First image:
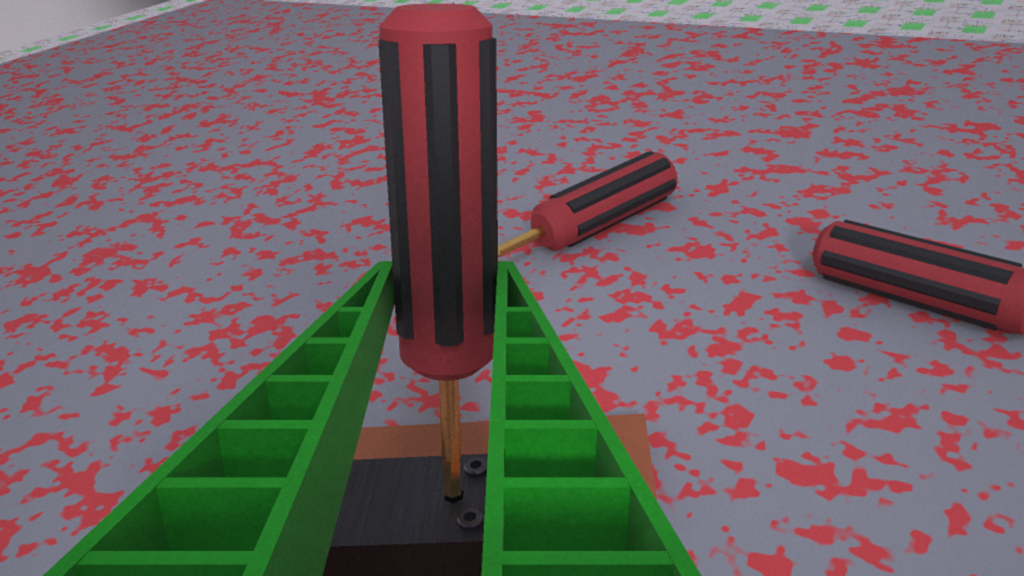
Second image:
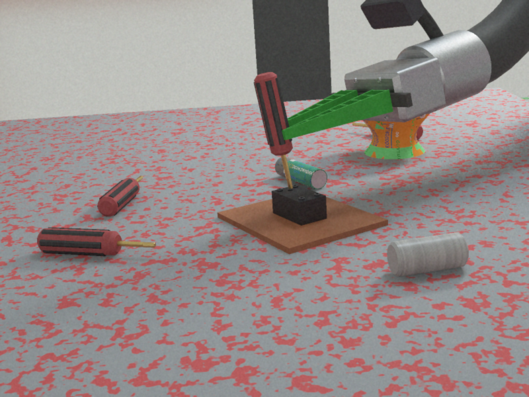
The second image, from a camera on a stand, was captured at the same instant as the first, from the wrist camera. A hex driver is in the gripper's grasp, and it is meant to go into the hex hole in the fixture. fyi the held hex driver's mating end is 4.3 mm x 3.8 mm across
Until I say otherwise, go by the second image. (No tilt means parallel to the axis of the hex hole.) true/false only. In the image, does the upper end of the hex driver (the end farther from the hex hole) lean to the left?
true
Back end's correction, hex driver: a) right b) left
a
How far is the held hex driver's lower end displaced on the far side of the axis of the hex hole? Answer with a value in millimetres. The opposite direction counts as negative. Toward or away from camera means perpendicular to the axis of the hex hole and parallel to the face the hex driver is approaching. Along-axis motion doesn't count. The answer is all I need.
0.4
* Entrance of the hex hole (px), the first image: x=453, y=495
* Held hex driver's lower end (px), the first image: x=452, y=492
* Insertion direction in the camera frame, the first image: [0.10, 0.85, 0.52]
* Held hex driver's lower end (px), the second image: x=290, y=188
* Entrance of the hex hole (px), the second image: x=290, y=190
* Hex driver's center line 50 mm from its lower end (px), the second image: x=278, y=135
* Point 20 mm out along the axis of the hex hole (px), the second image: x=289, y=168
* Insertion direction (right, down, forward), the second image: [0.06, 0.95, 0.30]
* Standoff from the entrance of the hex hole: 1.6 mm
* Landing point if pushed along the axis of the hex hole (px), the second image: x=290, y=190
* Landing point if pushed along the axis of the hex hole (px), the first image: x=453, y=497
